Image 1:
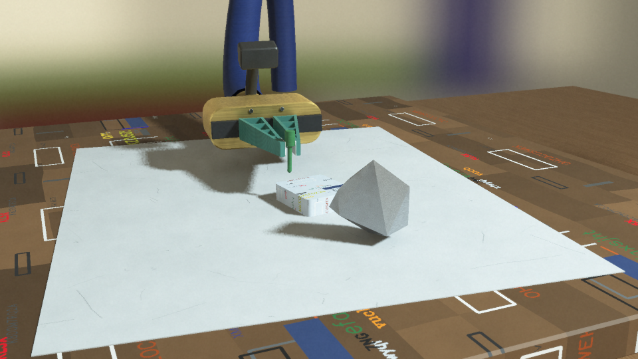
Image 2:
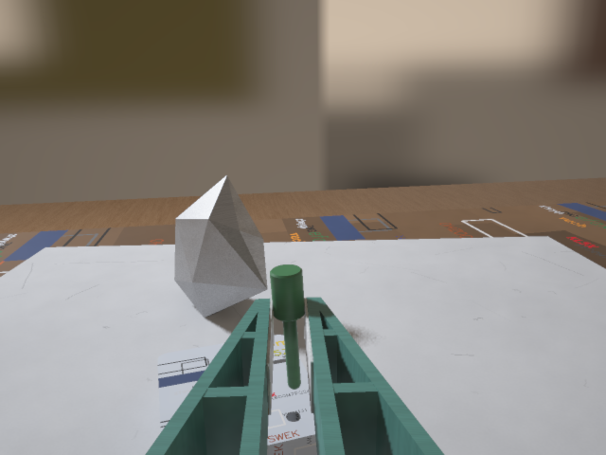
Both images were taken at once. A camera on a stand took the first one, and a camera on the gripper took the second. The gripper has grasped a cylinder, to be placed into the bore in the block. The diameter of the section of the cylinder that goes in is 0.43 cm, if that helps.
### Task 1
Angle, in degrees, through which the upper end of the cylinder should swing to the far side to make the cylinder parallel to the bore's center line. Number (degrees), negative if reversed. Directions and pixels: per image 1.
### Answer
-2.4
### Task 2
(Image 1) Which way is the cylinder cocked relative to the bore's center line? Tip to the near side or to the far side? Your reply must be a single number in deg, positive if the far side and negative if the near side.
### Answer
-2.4
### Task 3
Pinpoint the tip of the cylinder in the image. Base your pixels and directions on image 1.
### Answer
[289, 172]
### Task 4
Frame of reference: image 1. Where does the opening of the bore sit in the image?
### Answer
[290, 183]
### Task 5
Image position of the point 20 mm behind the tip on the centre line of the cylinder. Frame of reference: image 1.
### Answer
[289, 152]
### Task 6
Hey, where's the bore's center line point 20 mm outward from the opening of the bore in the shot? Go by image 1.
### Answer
[289, 163]
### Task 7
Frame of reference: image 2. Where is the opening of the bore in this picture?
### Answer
[293, 416]
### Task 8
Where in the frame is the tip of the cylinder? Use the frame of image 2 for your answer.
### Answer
[294, 388]
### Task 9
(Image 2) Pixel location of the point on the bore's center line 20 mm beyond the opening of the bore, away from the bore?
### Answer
[292, 362]
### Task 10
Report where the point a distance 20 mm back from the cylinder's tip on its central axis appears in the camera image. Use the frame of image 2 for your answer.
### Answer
[290, 332]
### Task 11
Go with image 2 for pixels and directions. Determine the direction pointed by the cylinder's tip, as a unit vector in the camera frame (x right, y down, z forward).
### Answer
[0.06, 0.95, 0.31]
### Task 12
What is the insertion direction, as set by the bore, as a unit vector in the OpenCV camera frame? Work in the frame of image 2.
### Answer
[0.01, 0.96, 0.28]
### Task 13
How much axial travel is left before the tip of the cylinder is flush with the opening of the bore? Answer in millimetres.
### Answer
10.7 mm
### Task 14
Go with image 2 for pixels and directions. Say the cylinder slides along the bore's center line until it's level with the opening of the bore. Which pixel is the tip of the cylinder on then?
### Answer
[295, 416]
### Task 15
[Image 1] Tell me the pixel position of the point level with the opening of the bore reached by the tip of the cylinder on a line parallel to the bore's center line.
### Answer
[289, 183]
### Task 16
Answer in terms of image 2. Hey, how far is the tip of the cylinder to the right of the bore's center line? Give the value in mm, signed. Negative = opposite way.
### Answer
0.5
